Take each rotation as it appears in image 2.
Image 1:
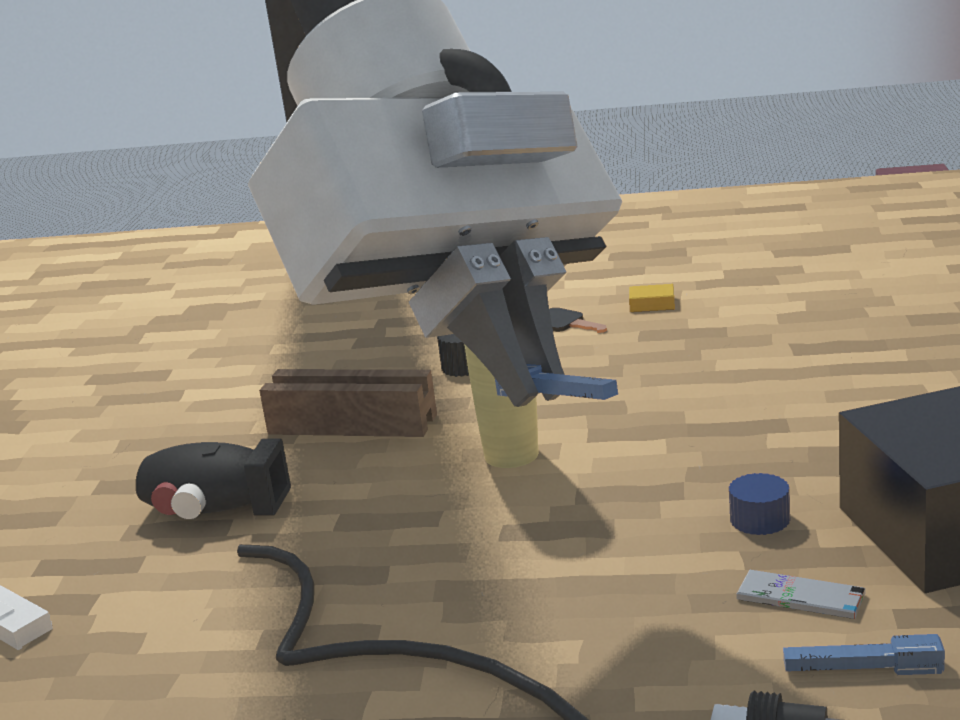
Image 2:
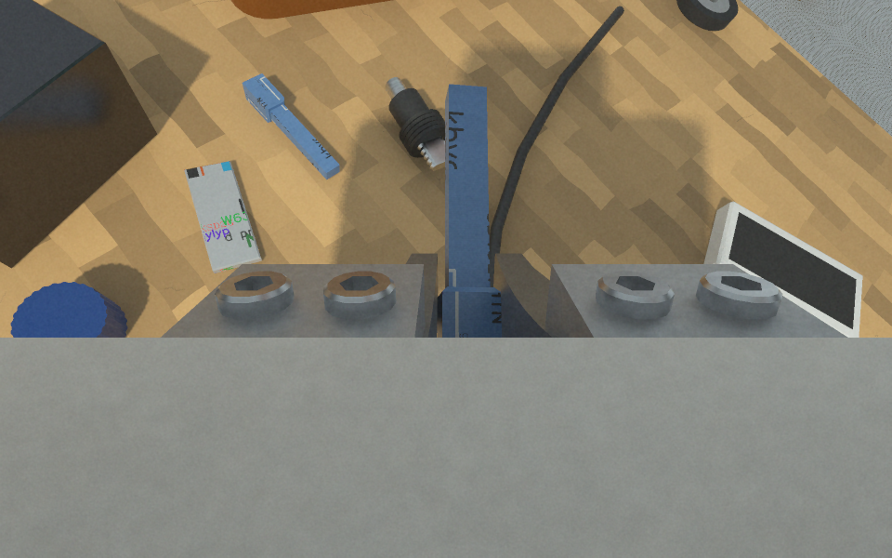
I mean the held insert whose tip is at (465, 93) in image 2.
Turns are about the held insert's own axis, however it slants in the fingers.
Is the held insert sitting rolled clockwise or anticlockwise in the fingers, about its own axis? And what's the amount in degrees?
7 degrees clockwise
